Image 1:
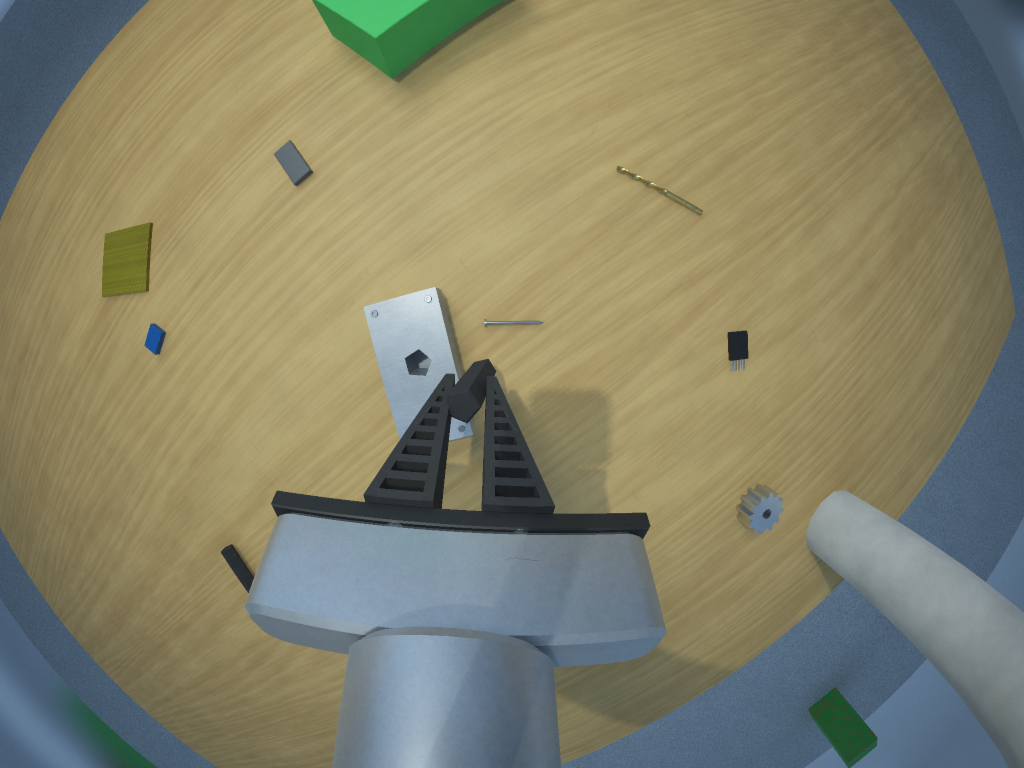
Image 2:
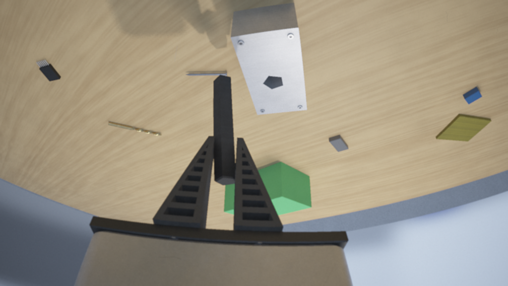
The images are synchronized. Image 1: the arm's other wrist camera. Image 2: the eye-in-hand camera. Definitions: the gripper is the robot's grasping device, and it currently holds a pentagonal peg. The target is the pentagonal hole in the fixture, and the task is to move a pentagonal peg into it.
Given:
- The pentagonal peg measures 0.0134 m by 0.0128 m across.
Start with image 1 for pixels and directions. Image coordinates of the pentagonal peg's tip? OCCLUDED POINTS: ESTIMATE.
[483, 369]
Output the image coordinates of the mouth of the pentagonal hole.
[418, 363]
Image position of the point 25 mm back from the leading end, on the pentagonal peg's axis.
[478, 378]
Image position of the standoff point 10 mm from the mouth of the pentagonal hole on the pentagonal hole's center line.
[415, 366]
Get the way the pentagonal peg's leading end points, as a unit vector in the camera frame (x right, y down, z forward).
[0.03, -0.20, 0.98]
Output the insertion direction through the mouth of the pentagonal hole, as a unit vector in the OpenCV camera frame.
[-0.06, -0.18, 0.98]
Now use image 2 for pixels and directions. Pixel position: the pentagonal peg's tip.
[222, 80]
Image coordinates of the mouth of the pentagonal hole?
[273, 82]
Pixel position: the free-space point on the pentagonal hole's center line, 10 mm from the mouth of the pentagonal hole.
[274, 92]
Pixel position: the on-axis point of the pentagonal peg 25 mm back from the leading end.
[223, 106]
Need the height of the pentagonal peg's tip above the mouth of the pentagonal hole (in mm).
2.3
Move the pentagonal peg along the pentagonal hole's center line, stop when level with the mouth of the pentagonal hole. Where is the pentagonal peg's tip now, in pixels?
[223, 77]
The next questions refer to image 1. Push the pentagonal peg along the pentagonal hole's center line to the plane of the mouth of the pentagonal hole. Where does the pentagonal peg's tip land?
[484, 369]
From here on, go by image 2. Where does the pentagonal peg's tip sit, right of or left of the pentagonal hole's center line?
left
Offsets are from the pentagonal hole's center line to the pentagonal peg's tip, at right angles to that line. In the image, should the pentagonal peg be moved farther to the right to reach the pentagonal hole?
Yes
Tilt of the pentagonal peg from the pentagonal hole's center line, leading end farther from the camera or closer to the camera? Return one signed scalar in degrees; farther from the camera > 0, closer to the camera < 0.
+1
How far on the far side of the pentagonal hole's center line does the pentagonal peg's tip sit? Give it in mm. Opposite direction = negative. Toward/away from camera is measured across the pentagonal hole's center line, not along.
-3.1
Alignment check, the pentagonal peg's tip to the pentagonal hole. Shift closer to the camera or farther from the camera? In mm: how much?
3.1 mm farther
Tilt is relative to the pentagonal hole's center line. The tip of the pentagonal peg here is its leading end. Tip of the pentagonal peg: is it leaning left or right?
Left.
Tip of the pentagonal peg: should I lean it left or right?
Right.
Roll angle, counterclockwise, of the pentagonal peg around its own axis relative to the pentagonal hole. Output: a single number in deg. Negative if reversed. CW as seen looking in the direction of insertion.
-17
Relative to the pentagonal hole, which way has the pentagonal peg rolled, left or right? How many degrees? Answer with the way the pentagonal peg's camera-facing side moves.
17° right
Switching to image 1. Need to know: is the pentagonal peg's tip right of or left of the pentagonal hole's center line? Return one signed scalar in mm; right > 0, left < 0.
+37.4
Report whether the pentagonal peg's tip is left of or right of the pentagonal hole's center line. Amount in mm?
37.4 mm right
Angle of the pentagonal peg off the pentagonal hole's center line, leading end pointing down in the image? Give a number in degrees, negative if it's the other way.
-1
